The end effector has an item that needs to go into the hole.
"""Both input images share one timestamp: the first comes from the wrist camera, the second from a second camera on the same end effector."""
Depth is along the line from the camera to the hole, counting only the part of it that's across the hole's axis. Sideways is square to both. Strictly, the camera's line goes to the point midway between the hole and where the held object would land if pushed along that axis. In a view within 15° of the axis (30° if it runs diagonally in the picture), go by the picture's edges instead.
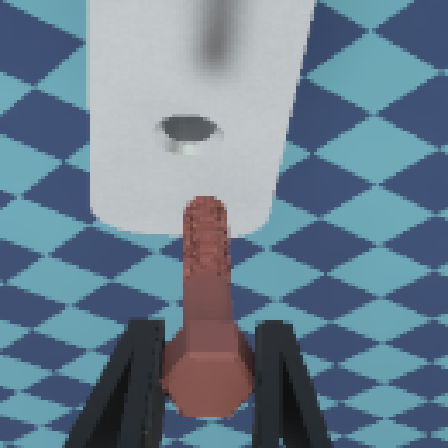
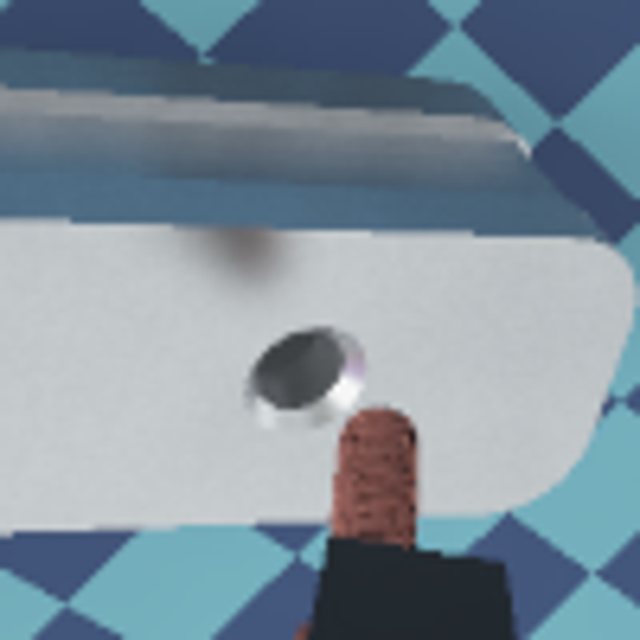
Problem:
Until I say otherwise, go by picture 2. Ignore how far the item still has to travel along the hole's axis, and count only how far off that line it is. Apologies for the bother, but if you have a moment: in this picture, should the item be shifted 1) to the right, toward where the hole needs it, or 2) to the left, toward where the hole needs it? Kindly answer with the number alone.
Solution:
2

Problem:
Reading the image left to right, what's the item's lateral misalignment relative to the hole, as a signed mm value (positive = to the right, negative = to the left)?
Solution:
+2.3 mm

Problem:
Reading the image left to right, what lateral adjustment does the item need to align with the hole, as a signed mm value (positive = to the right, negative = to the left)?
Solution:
-2.3 mm

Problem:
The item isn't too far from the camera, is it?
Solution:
No, it isn't.

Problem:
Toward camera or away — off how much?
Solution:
2.0 mm toward the camera.

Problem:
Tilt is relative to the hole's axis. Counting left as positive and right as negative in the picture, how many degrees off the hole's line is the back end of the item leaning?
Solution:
17.7°

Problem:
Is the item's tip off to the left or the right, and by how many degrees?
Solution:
The right, 17.7°

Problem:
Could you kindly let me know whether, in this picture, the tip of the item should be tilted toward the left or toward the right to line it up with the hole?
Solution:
The tip should be tilted toward the left.

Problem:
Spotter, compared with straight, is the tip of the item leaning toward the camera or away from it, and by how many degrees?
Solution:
Away from the camera, 17.9°
